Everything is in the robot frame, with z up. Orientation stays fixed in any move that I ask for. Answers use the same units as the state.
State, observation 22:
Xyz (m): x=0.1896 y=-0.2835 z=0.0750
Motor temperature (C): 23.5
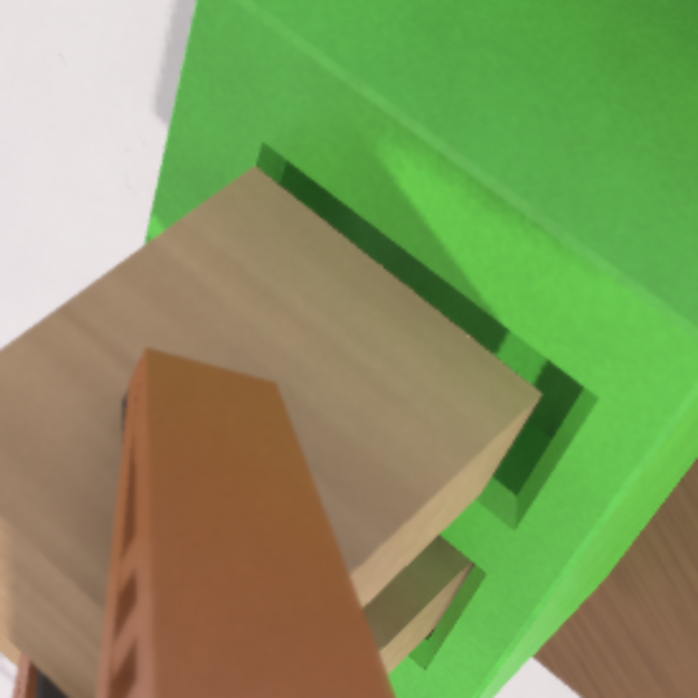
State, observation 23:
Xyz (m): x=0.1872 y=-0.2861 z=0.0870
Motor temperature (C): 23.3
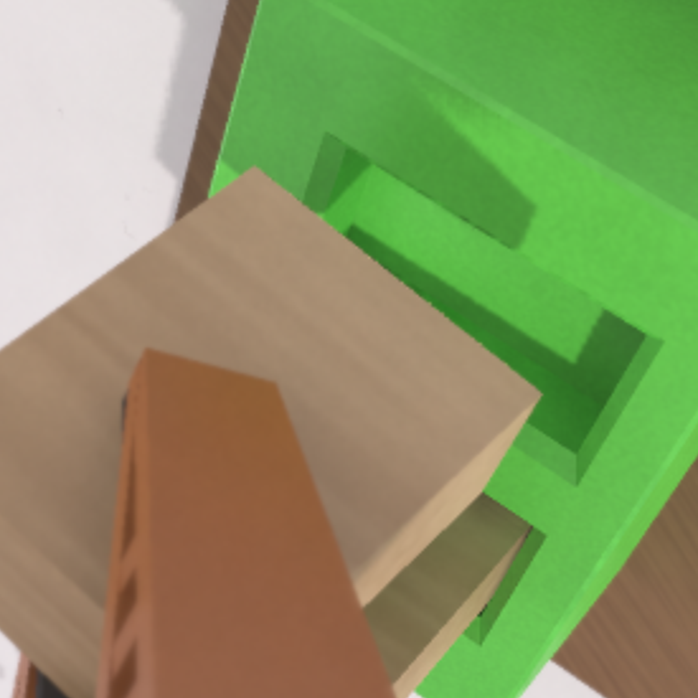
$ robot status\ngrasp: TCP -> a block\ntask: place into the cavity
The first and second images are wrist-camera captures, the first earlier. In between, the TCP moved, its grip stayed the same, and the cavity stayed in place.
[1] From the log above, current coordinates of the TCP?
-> x=0.1872 y=-0.2861 z=0.0870
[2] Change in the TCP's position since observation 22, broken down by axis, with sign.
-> x=-0.0024 y=-0.0026 z=0.0120
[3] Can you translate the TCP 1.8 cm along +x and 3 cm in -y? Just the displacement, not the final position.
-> x=0.0180 y=-0.0300 z=0.0000
